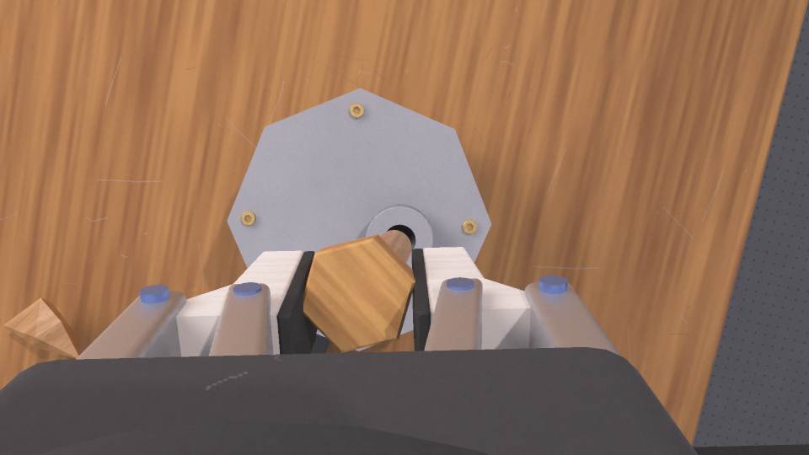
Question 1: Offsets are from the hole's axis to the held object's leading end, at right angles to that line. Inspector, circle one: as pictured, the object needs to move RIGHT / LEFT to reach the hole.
Right
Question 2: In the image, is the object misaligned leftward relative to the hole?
Yes
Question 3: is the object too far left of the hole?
yes
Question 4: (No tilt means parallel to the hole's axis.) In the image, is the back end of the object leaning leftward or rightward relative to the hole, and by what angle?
Leftward, 4.2°
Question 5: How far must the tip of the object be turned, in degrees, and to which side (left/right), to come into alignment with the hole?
4.2 degrees, left
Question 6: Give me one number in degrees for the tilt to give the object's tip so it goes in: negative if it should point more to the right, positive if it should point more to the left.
+4.2°
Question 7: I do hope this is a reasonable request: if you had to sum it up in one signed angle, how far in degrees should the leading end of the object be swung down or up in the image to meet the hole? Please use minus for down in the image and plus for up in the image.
+2.0°
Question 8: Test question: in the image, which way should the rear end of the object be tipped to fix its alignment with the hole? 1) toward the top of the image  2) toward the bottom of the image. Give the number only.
2
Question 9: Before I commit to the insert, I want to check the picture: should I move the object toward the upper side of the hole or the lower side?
Move it toward the lower side in the picture.
